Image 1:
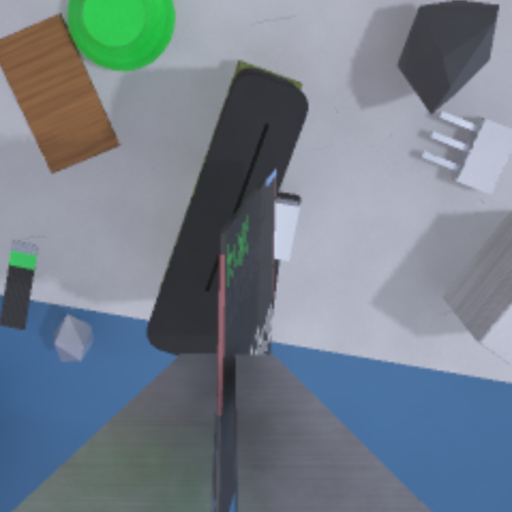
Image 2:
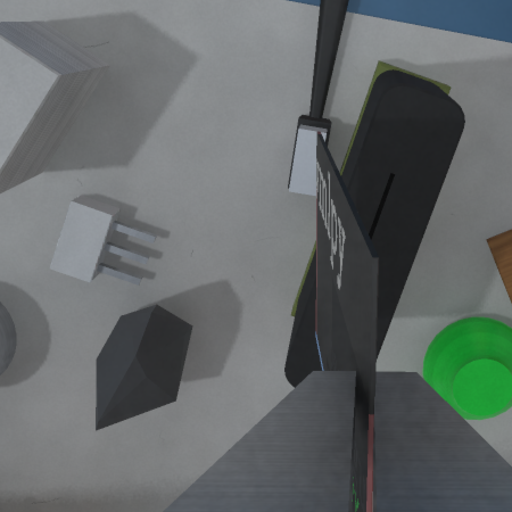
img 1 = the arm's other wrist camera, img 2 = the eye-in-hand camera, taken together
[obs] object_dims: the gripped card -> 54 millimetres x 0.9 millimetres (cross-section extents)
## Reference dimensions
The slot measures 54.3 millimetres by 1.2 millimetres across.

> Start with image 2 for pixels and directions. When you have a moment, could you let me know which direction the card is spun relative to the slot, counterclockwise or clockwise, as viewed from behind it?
Counterclockwise
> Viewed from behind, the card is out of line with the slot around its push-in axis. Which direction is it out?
Counterclockwise
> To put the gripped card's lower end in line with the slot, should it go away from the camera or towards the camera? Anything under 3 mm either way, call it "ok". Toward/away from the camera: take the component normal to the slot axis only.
Away
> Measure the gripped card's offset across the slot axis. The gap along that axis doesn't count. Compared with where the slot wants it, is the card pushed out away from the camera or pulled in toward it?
Pulled in
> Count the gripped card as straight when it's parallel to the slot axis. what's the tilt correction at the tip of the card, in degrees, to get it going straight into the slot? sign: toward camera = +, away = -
-3°
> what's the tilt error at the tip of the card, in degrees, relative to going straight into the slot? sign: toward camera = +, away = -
+3°
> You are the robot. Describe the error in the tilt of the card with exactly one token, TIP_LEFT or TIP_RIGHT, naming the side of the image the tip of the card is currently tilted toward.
TIP_LEFT
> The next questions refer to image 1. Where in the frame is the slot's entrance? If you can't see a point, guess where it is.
[236, 209]
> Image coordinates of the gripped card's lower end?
[272, 262]
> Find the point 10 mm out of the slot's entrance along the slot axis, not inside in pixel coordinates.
[235, 217]
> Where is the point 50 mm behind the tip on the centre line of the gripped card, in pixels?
[248, 321]
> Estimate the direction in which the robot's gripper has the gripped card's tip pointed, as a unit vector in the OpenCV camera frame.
[0.13, -0.14, 0.98]
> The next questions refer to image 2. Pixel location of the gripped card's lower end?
[317, 237]
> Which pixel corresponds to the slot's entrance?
[359, 266]
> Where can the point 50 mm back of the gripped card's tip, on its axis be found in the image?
[341, 325]
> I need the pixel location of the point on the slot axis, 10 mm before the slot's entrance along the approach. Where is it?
[359, 279]
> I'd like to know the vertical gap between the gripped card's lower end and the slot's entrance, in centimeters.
1.3 cm
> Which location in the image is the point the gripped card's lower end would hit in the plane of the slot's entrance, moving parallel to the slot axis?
[320, 223]
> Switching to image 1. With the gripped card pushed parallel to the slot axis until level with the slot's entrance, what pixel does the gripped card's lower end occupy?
[270, 248]
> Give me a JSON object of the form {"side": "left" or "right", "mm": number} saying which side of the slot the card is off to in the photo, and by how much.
{"side": "right", "mm": 10}
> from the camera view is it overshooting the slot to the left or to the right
to the right
